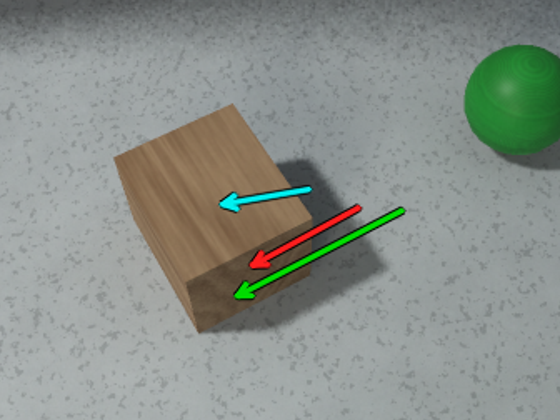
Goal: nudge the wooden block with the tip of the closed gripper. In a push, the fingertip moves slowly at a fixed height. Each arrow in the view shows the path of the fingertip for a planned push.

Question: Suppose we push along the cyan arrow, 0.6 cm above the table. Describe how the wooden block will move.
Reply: It slides, and turns counterclockwise by about 35° (seen from above).
